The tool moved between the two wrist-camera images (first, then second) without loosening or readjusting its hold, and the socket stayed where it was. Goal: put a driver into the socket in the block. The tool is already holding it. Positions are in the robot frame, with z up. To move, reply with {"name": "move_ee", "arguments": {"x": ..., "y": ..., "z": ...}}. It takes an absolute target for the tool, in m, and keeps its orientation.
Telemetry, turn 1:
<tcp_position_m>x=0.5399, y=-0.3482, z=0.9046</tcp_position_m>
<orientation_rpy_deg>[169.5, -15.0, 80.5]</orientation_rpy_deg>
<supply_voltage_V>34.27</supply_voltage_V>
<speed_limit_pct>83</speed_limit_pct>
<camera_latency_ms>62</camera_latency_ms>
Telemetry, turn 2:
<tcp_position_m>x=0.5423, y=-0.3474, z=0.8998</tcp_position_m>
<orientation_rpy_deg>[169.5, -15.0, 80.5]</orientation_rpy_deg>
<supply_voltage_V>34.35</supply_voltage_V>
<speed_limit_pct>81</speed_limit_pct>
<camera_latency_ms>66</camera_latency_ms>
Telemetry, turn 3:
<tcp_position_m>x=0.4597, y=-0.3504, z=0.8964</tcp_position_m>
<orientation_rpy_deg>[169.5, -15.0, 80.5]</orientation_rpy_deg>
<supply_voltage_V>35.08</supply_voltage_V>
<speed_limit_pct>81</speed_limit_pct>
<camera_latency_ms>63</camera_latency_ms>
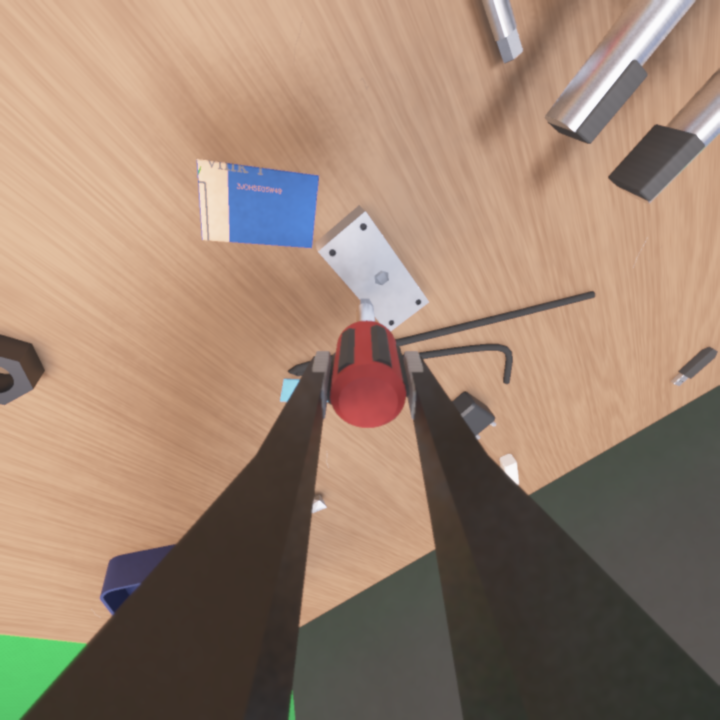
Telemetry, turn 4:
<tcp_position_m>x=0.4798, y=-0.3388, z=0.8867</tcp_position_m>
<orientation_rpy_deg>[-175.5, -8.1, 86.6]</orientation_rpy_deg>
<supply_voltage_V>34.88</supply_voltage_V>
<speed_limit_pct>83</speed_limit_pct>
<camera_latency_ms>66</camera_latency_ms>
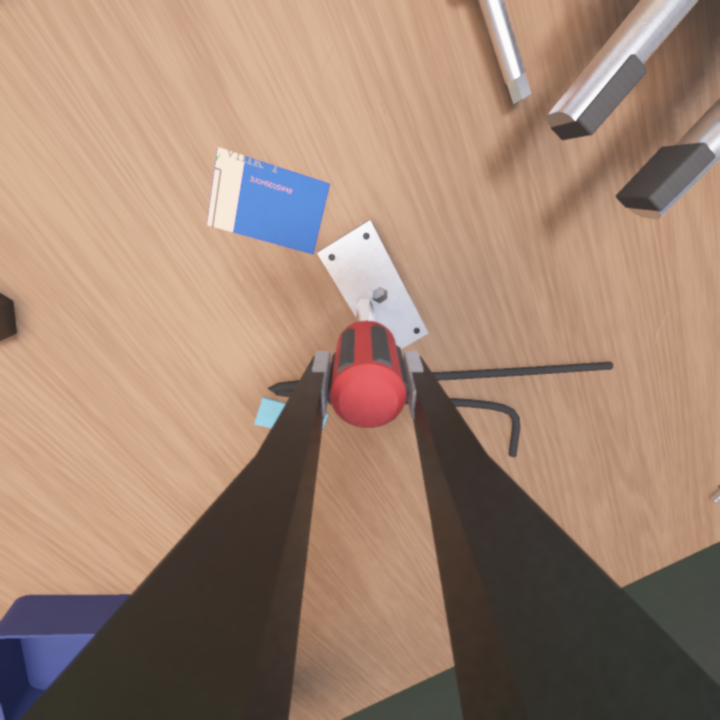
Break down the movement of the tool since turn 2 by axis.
x=-0.0625, y=0.0086, z=-0.0131

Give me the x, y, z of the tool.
x=0.4798, y=-0.3388, z=0.8867
